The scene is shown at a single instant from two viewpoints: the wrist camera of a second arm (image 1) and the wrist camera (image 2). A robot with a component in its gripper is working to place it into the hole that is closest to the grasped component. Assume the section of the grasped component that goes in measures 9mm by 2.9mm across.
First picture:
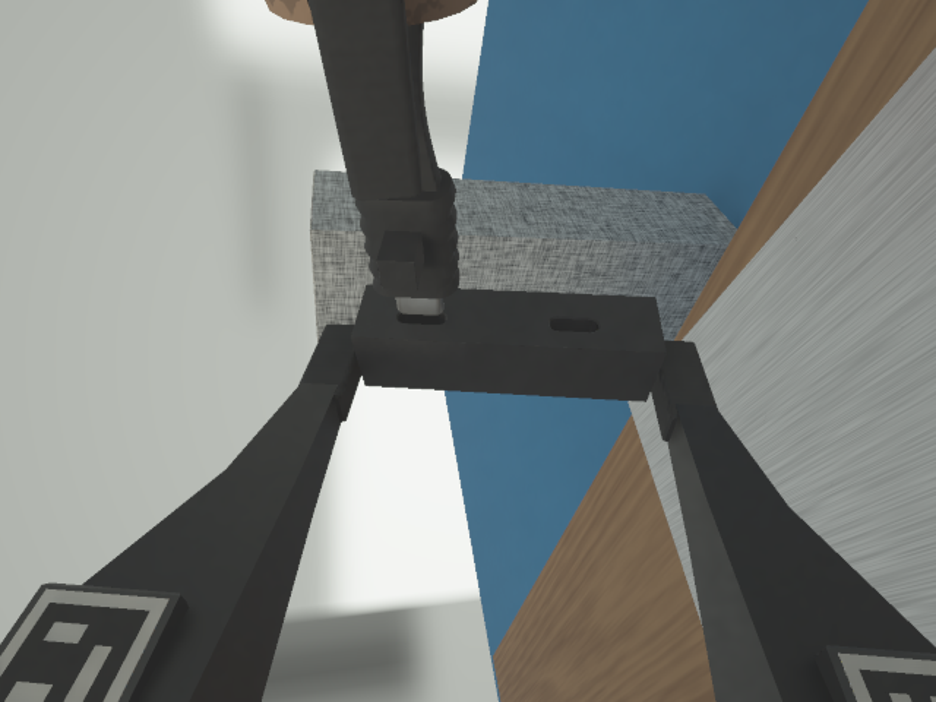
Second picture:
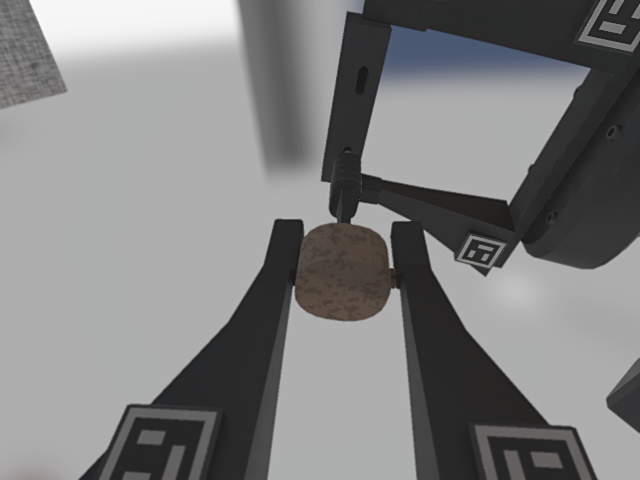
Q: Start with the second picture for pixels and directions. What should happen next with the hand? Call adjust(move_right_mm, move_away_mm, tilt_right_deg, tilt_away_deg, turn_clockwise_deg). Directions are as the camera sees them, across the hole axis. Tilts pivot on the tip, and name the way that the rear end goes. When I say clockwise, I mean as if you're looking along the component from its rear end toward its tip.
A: adjust(0.0, 0.0, 0, 0, 0)
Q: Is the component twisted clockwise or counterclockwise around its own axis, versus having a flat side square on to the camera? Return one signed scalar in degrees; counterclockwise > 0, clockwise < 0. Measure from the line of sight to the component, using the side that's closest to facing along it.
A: -9
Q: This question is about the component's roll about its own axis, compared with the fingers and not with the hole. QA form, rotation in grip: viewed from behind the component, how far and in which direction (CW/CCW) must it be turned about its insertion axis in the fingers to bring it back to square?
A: 10° CCW
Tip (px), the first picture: (420, 309)
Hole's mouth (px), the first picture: (421, 317)
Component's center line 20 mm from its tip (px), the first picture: (409, 224)
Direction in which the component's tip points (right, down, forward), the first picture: [0.02, 0.64, 0.77]
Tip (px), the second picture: (346, 160)
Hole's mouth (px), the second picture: (346, 157)
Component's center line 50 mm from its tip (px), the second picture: (343, 247)
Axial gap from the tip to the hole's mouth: 2.1 mm
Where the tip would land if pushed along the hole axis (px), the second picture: (346, 157)
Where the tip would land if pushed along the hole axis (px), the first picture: (421, 317)
